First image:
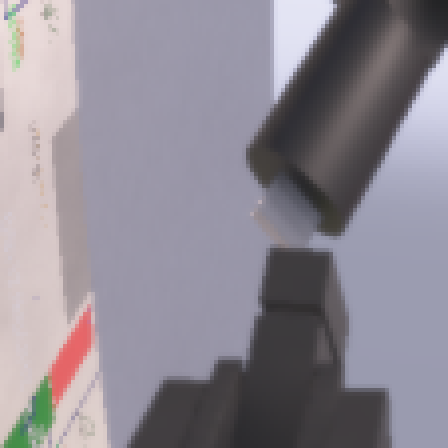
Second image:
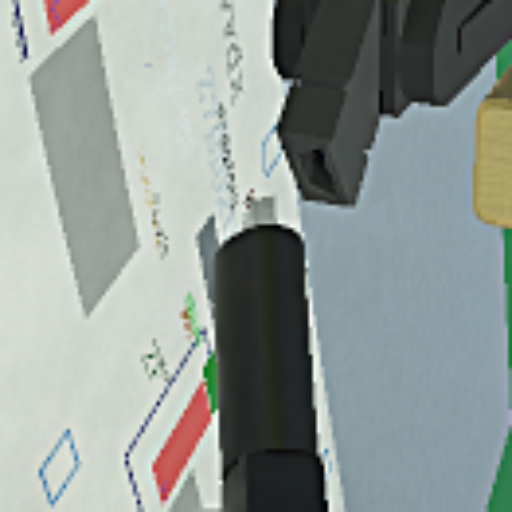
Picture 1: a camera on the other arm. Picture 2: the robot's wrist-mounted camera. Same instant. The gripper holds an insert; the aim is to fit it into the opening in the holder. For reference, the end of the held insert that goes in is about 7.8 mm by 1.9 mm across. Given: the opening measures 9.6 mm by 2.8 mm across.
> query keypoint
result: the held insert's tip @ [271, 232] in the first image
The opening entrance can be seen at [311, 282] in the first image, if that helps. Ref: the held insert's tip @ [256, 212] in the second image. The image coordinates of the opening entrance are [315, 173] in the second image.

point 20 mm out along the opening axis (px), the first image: [339, 114]
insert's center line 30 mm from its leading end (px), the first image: [401, 10]
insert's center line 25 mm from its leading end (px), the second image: [269, 460]
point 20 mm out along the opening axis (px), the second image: [258, 359]
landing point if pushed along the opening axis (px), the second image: [271, 166]
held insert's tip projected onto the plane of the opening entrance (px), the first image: [262, 279]

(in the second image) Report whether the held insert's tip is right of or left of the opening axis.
left

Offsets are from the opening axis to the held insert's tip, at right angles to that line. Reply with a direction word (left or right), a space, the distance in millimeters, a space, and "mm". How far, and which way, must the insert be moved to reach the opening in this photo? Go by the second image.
right 4.3 mm

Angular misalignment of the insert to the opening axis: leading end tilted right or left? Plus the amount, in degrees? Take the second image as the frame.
left, 18°

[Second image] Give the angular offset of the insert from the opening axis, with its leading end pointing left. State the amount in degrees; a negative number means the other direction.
18

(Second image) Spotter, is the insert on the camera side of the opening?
No

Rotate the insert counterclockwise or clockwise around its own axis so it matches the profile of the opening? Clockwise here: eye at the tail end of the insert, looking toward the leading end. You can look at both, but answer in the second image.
counterclockwise

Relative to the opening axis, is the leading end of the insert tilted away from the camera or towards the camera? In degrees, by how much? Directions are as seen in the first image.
away, 7°
